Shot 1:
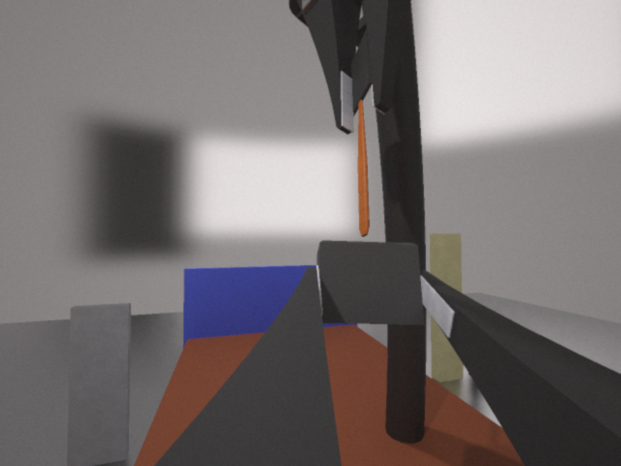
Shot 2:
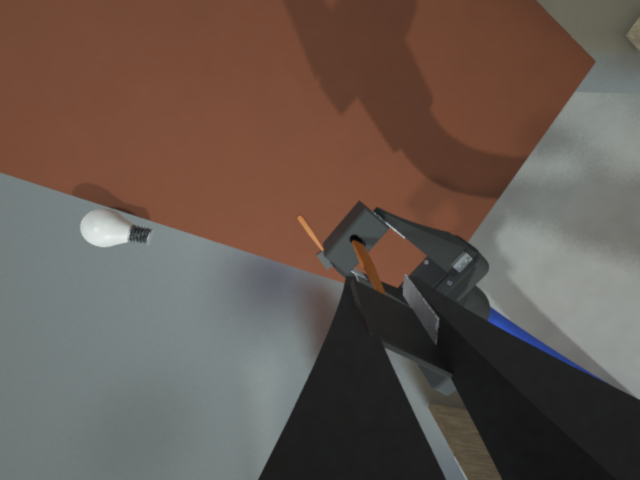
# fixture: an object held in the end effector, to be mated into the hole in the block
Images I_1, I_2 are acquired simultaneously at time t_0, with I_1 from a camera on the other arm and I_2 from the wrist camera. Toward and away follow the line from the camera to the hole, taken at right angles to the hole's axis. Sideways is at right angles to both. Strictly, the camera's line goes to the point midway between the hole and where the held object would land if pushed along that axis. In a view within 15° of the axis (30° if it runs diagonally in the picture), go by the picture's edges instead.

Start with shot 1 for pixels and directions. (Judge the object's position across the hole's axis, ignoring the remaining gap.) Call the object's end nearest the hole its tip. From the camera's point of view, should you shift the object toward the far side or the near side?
The near side
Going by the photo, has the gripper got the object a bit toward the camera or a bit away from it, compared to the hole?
A bit away from the camera, 2 mm.
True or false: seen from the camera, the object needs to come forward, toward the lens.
True
